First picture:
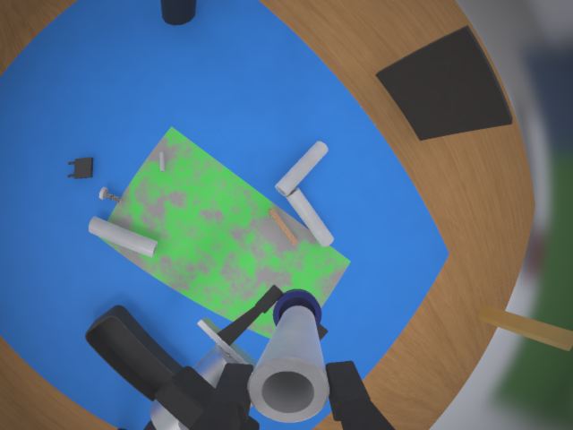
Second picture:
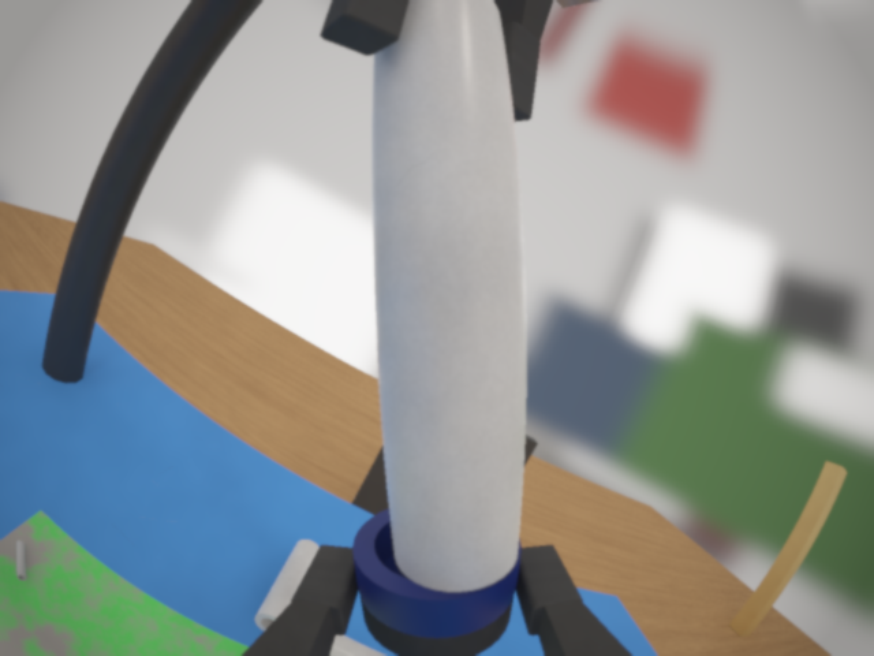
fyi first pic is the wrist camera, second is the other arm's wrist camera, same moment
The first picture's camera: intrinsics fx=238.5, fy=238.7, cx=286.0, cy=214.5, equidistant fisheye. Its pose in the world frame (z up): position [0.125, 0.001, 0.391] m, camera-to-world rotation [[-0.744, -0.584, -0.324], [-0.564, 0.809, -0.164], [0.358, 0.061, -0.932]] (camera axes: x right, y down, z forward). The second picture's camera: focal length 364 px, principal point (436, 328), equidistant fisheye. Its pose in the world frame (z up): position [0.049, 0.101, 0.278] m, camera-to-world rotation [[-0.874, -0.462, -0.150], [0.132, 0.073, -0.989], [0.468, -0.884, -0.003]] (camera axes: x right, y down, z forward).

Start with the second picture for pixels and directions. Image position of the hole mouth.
(436, 541)
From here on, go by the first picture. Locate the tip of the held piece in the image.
(297, 322)
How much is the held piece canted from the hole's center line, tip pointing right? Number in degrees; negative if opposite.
2
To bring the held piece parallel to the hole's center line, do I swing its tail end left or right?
Right
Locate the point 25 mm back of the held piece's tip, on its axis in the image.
(296, 329)
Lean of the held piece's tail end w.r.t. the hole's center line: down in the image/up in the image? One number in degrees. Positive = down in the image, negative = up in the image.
-1
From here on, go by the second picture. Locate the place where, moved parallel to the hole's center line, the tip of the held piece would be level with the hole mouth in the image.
(456, 551)
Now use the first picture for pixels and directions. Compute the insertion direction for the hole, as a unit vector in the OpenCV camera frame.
[0.04, 0.22, 0.97]
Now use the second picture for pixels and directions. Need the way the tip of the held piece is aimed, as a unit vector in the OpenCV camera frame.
[0.04, 1.00, 0.09]
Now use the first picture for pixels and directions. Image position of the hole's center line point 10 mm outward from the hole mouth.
(297, 317)
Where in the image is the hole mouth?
(297, 315)
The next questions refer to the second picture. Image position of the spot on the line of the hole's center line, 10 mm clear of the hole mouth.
(436, 507)
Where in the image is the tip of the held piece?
(456, 549)
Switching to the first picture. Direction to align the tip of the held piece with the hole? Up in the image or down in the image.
Up
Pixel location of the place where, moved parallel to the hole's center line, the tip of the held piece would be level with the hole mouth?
(297, 322)
